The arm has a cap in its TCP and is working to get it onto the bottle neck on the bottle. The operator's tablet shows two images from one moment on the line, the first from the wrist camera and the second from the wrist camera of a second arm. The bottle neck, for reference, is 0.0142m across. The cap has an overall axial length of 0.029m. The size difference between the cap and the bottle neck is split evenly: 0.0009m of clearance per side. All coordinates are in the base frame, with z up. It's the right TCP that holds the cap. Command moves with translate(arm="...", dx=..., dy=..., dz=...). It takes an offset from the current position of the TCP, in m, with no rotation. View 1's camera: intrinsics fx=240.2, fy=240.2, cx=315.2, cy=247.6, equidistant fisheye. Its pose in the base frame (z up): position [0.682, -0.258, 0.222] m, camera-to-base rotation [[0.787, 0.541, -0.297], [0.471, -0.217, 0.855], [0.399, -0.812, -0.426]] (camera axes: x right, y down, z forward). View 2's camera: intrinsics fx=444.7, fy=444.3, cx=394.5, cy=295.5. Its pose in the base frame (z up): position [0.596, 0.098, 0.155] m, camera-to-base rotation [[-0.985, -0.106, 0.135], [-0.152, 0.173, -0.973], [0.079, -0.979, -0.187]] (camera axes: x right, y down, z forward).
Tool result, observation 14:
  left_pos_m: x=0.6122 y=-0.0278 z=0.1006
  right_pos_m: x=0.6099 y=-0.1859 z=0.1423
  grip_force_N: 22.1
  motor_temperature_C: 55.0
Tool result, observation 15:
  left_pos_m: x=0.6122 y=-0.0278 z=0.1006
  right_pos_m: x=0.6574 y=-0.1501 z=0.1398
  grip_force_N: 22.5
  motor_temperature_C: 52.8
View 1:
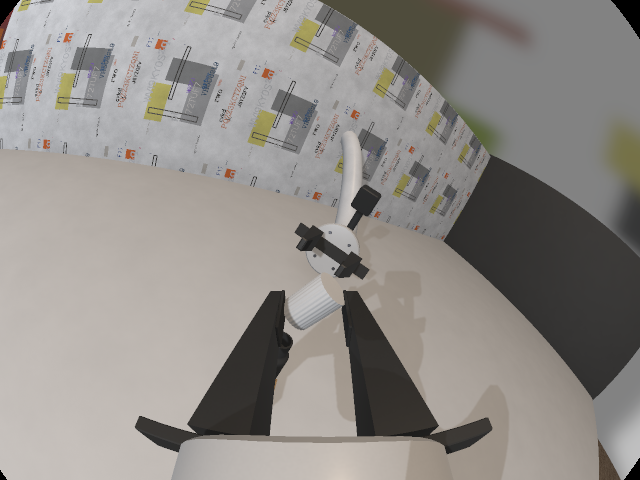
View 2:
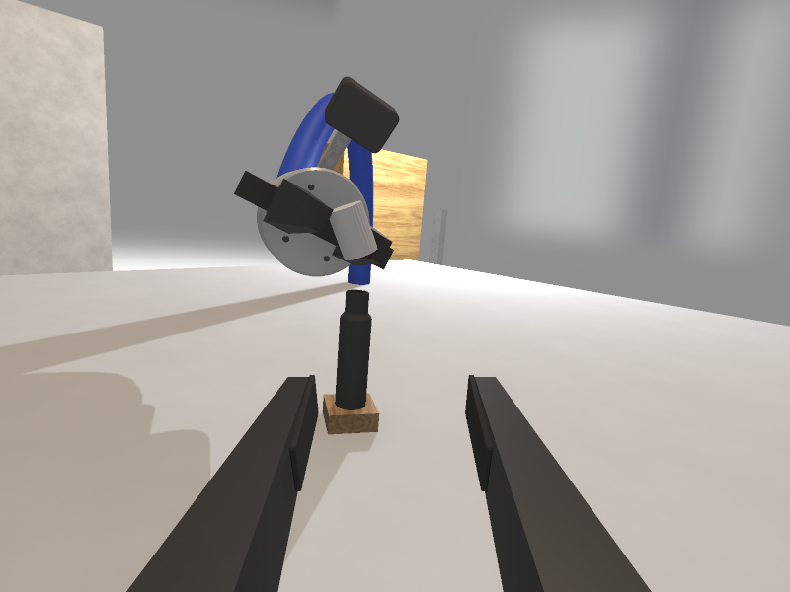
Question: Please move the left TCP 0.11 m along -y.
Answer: translate(arm="left", dx=0.0000, dy=-0.1100, dz=0.0000)

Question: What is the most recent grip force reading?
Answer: 22.5 N
